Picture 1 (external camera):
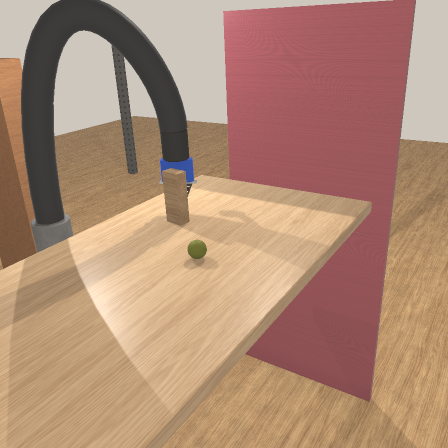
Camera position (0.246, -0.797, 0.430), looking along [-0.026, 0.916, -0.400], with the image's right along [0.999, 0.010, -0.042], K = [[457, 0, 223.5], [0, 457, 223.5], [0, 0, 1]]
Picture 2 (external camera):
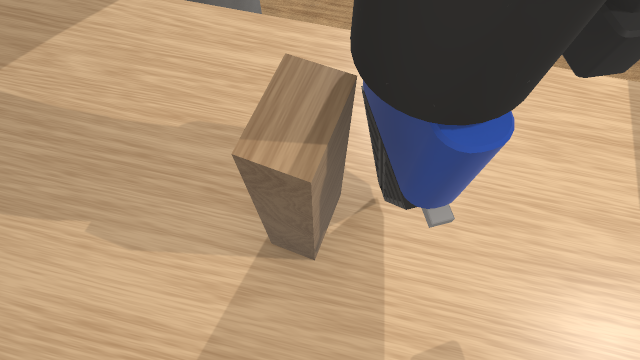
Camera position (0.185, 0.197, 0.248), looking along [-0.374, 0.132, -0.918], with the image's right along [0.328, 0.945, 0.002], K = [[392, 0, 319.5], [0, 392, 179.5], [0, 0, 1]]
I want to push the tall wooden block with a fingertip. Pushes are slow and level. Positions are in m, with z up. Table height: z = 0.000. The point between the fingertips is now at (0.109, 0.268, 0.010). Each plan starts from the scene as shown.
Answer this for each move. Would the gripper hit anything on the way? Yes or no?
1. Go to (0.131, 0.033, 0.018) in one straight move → Yes
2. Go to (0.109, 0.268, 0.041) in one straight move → No
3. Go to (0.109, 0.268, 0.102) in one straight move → No
